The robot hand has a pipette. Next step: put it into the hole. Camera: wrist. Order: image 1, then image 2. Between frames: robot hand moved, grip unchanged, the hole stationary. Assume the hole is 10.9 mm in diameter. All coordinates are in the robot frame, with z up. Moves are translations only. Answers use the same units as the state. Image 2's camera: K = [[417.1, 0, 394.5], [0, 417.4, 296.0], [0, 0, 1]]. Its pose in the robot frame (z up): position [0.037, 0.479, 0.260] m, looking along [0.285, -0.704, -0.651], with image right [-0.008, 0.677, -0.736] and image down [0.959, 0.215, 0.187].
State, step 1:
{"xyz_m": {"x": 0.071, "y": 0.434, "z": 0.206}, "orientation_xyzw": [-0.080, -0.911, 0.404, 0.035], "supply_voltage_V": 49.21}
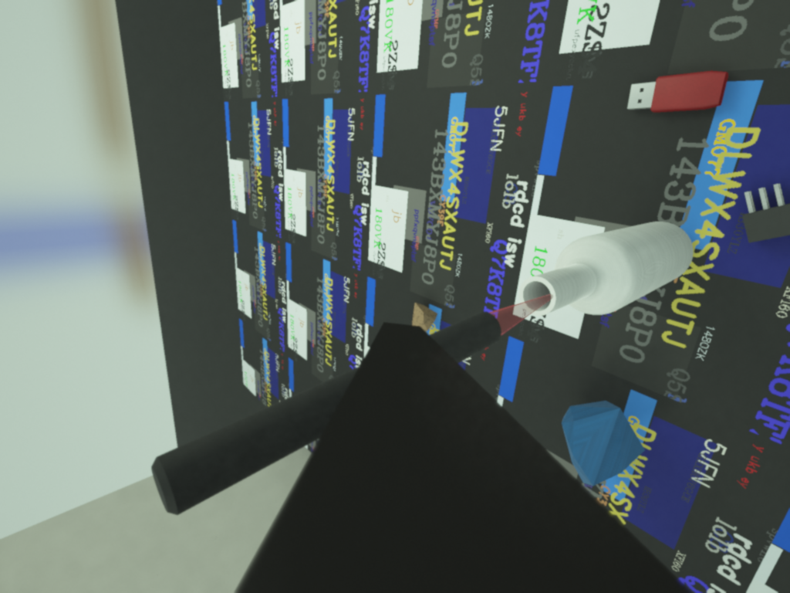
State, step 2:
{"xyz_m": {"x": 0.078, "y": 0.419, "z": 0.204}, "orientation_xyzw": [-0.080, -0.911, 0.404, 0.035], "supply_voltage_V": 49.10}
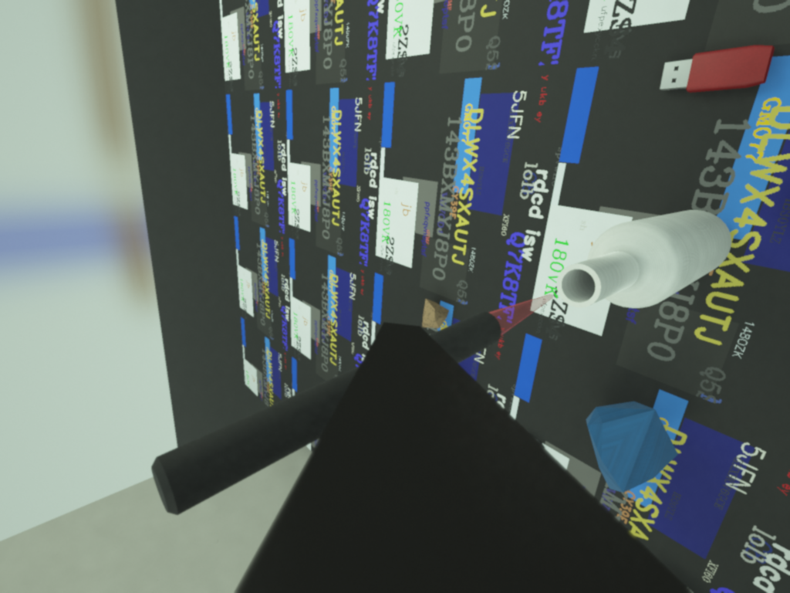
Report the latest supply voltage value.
49.10 V

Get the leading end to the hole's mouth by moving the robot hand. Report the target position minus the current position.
{"x": -0.003, "y": 0.004, "z": -0.009}

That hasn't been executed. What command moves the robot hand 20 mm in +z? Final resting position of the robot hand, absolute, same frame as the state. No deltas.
{"x": 0.078, "y": 0.419, "z": 0.224}
